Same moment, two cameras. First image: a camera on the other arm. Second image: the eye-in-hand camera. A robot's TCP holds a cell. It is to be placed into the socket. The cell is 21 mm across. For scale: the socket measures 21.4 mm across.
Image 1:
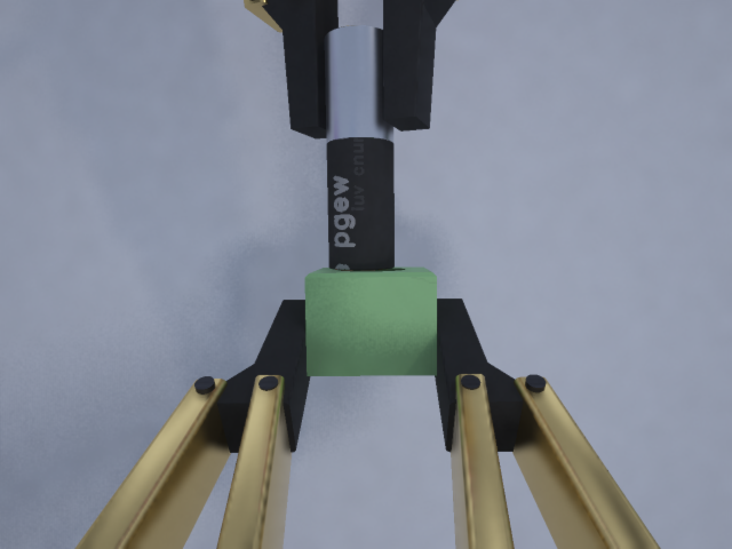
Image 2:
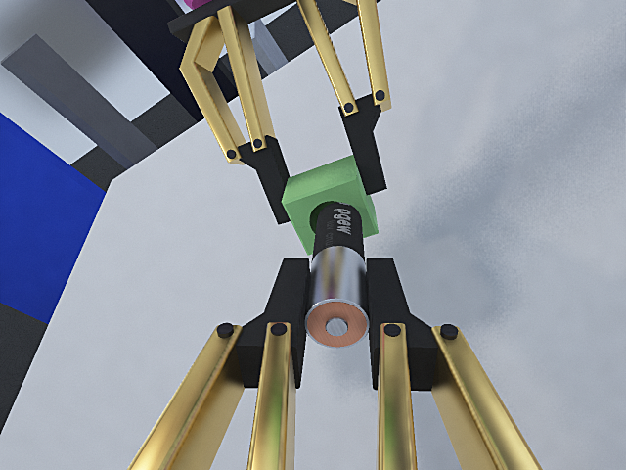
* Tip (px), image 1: (361, 268)
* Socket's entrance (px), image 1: (371, 269)
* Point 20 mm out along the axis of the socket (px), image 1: (371, 205)
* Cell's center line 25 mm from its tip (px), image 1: (360, 188)
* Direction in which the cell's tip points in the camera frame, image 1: [0.01, 0.99, 0.10]
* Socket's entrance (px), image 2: (332, 221)
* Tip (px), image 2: (339, 222)
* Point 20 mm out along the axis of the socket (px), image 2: (331, 244)
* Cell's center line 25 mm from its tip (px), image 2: (338, 250)
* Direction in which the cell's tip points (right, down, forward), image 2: [0.05, -0.50, 0.86]
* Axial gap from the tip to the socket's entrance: 0.4 mm
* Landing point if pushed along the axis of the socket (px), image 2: (339, 221)
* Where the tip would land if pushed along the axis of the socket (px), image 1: (362, 269)

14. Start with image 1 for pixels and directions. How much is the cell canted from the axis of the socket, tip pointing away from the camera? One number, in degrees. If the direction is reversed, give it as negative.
+1

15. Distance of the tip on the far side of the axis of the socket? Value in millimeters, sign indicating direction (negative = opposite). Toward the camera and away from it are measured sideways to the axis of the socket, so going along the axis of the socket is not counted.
+1.5

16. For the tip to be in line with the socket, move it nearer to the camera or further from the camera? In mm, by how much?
Nearer, 1.5 mm

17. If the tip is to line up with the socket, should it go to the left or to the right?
Right

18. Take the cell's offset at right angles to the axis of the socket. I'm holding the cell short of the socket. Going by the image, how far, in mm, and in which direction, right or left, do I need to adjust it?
3.1 mm, right

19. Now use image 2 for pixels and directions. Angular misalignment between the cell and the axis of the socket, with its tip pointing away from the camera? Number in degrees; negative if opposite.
+1

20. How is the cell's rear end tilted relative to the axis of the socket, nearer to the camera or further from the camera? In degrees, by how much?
Nearer, 1°

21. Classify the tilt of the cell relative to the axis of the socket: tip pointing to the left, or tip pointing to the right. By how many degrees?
Right, 1°
